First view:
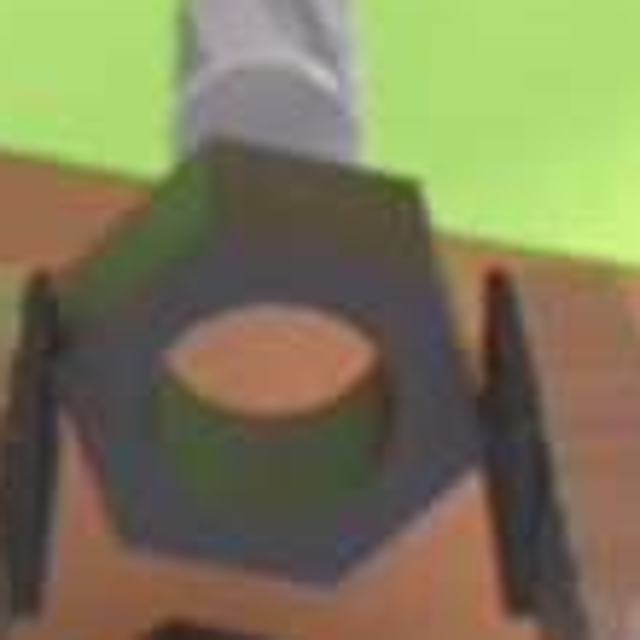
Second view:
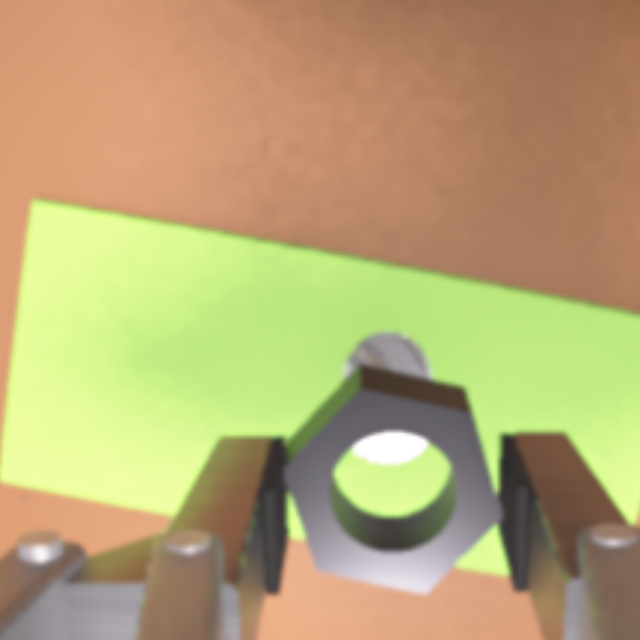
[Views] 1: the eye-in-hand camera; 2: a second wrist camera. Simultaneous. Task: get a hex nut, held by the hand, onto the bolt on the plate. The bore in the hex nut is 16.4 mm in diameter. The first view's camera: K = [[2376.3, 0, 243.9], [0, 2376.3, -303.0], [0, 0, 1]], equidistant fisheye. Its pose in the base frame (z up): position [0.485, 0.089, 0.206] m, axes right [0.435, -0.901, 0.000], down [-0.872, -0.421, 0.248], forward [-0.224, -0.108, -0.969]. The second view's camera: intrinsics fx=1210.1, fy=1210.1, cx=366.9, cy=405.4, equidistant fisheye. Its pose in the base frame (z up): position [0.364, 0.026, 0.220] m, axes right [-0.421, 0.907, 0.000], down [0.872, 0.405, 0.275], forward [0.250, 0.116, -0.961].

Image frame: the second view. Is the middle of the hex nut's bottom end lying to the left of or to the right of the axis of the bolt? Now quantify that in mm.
0.2 mm left
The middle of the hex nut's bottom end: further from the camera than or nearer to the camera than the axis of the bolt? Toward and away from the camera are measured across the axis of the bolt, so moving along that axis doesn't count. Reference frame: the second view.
nearer
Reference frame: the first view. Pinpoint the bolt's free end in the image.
(263, 144)
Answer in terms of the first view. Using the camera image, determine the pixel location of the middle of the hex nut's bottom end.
(269, 313)
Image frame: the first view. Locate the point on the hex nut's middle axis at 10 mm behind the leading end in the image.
(270, 386)
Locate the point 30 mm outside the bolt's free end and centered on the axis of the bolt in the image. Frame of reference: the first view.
(266, 330)
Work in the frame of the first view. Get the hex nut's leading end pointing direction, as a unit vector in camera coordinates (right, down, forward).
[0.00, -0.25, 0.97]
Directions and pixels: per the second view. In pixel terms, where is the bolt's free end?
(390, 418)
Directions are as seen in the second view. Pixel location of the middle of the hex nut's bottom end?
(391, 460)
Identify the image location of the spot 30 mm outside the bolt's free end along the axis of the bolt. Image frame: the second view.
(394, 481)
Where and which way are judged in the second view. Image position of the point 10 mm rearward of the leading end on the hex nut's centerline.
(393, 485)
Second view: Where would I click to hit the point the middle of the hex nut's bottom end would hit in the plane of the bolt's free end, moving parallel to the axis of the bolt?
(388, 410)
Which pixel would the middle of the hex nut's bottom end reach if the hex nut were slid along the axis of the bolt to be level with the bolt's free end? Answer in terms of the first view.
(266, 159)
